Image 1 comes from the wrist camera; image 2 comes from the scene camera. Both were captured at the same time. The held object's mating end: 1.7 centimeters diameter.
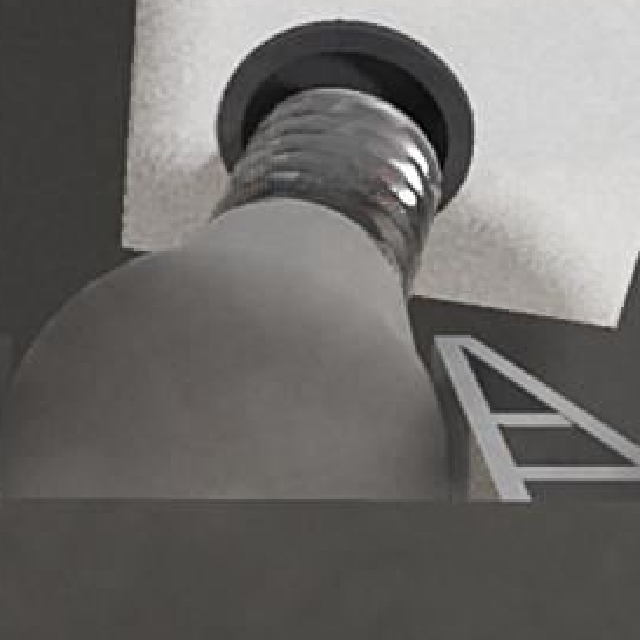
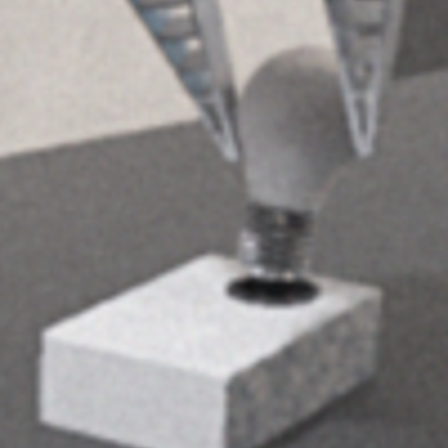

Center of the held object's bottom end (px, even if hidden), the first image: (345, 168)
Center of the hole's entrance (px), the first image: (343, 140)
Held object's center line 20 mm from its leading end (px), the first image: (283, 317)
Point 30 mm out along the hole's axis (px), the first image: (308, 372)
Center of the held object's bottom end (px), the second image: (271, 266)
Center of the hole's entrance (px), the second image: (272, 287)
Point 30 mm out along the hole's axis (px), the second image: (281, 159)
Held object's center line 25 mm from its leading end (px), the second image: (293, 162)
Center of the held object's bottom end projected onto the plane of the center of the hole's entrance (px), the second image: (269, 287)
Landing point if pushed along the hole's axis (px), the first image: (350, 134)

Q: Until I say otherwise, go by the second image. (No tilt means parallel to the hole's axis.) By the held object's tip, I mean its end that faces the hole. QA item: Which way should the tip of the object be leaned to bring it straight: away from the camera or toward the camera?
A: The tip should be leaned 3.1° toward the camera.

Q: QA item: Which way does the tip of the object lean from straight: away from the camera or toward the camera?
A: The tip leans 3.1° away from the camera.

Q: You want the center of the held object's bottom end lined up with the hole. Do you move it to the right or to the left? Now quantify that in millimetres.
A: 0.8 mm right

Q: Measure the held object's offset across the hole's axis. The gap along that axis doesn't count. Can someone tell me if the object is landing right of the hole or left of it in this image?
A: It's landing left of it.

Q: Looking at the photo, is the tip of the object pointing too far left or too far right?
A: It's pointing too far left.
